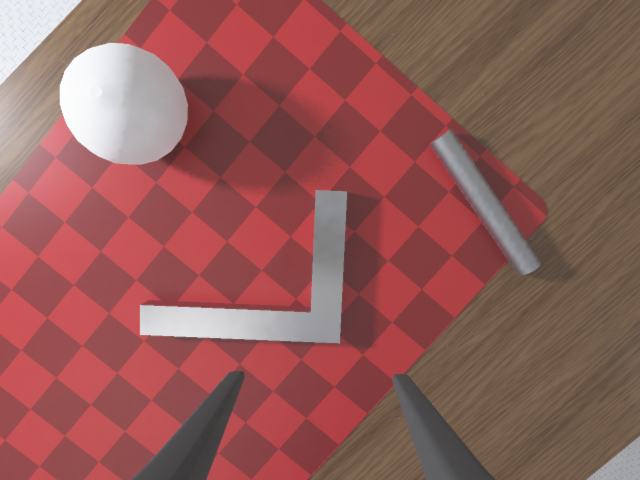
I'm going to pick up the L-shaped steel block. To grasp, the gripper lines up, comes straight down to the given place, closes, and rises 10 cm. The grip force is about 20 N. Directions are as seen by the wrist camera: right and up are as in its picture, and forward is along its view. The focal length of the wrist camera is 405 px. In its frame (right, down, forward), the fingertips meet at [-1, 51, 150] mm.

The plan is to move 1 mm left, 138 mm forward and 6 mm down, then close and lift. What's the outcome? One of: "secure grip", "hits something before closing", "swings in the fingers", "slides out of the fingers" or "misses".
hits something before closing

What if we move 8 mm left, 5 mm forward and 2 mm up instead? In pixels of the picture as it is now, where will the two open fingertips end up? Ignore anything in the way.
[226, 367] and [370, 369]

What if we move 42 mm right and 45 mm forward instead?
[348, 344] and [462, 346]

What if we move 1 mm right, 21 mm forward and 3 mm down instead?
[256, 365] and [386, 367]

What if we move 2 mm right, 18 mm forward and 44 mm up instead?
[257, 254] and [390, 256]

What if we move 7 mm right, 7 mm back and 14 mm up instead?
[259, 342] and [415, 345]

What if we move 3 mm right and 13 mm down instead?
[251, 411] and [400, 413]

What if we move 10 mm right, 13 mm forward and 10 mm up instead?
[274, 339] and [410, 342]
